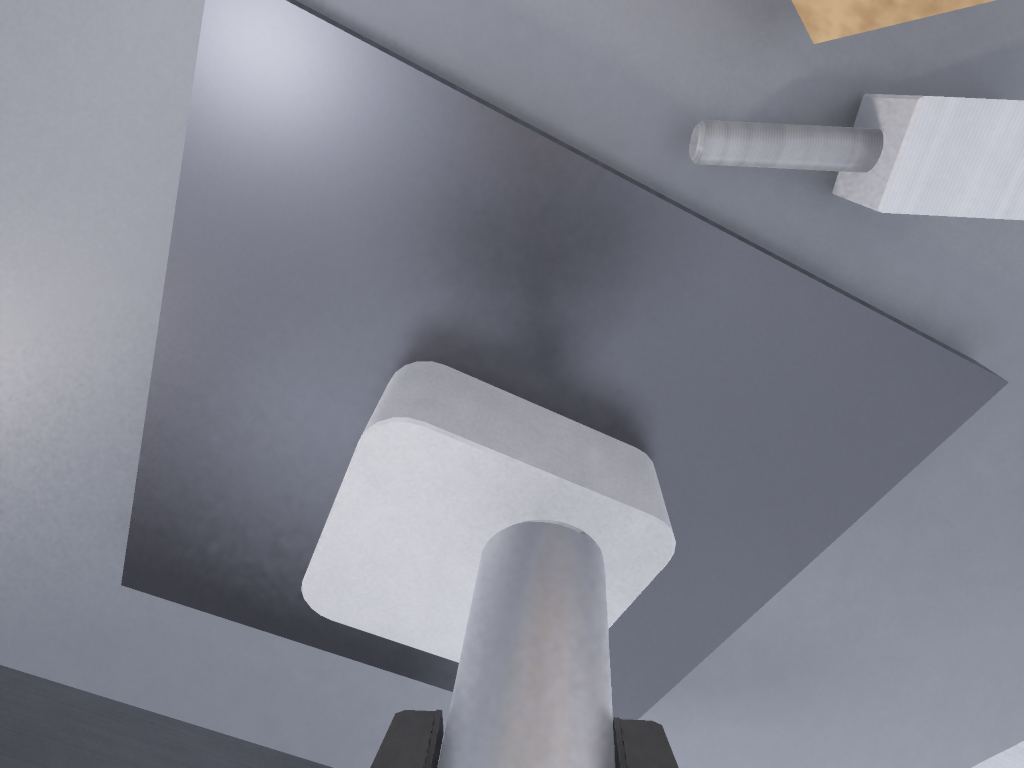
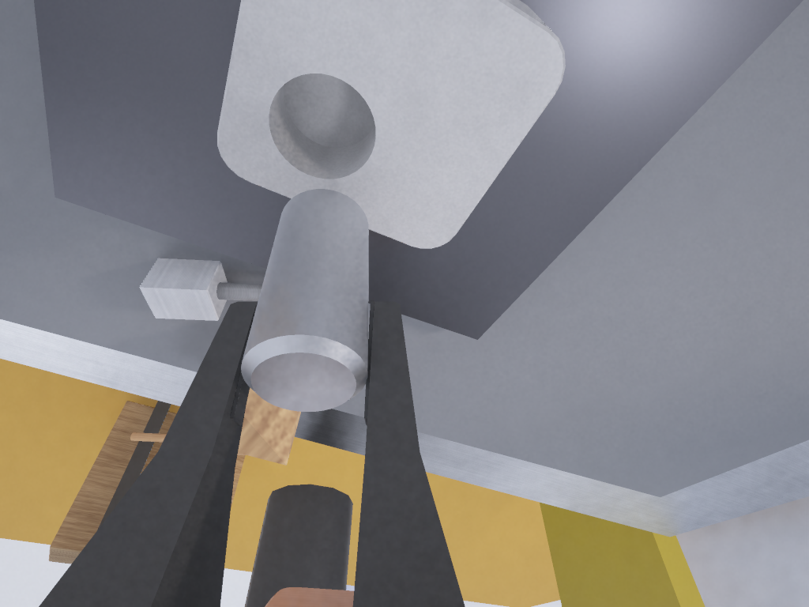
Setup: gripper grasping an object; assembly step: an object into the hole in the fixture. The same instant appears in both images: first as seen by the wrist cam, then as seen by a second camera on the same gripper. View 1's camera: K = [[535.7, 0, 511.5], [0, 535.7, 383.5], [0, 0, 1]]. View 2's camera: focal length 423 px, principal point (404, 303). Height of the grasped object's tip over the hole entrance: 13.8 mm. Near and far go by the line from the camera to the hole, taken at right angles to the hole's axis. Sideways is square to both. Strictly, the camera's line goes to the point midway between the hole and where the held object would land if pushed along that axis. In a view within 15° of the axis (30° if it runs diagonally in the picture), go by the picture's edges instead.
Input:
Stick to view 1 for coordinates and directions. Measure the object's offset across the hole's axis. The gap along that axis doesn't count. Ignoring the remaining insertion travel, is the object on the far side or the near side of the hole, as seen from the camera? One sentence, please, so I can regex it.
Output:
It is on the near side.
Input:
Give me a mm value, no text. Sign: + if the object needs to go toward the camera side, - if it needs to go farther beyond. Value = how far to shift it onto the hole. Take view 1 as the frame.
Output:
-17
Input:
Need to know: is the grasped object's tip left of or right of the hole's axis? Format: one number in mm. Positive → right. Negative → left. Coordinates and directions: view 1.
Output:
0
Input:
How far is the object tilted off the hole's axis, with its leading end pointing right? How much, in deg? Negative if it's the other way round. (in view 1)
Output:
+3
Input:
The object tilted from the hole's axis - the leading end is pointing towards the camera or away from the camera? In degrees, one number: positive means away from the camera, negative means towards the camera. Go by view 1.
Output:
0
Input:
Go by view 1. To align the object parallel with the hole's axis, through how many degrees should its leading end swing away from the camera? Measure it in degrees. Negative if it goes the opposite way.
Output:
0
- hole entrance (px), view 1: (543, 564)
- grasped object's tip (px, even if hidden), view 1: (542, 559)
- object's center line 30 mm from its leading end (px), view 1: (528, 750)
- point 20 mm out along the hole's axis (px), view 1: (542, 654)
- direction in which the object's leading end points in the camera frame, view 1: [0.11, -0.49, 0.86]
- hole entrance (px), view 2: (323, 130)
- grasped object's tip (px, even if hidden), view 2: (325, 223)
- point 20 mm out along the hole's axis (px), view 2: (309, 172)
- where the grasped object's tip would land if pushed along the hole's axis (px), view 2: (332, 193)
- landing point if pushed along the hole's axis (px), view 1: (542, 503)
